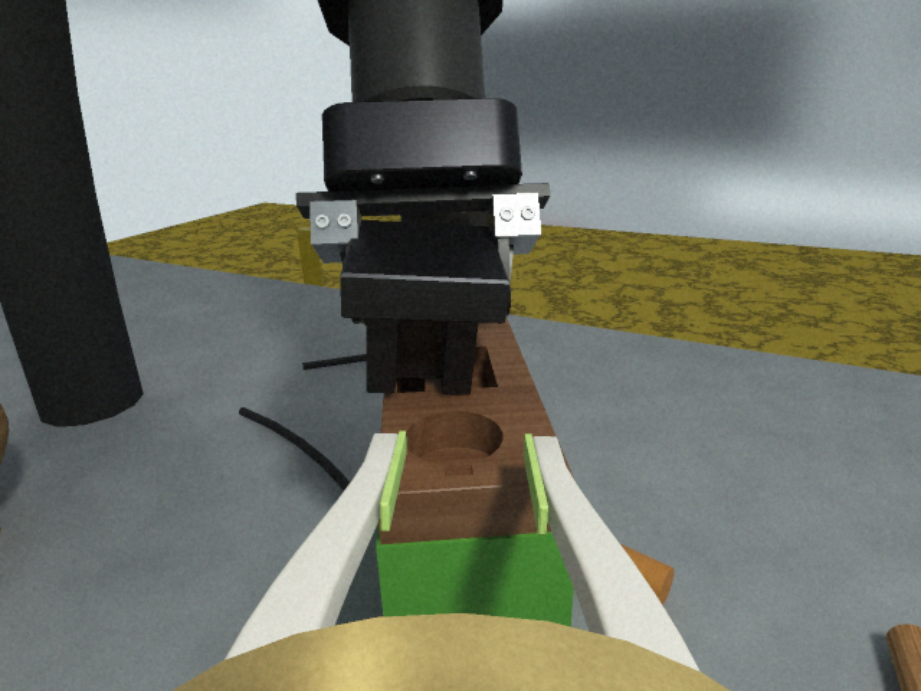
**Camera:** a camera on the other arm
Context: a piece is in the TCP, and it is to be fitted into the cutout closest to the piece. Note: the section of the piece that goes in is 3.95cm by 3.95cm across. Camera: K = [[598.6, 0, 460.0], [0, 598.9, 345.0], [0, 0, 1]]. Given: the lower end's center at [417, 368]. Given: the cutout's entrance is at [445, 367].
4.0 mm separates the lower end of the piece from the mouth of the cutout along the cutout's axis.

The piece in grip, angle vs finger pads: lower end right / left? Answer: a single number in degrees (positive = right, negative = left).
-6
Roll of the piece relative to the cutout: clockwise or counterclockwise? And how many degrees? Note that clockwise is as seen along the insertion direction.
0°
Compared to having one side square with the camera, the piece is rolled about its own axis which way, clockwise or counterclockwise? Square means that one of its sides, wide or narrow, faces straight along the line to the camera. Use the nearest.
counterclockwise
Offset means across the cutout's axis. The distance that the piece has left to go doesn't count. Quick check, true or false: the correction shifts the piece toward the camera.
False
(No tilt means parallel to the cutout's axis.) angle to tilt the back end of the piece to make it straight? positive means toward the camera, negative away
-6°
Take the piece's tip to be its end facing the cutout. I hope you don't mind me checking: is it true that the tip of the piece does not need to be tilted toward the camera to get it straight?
No
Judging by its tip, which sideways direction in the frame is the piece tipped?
Left
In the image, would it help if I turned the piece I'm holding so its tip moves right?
Yes
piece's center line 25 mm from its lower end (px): [420, 313]
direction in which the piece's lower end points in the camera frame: [-0.08, 0.86, 0.50]
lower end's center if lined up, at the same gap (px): [444, 359]
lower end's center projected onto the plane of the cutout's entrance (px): [418, 376]
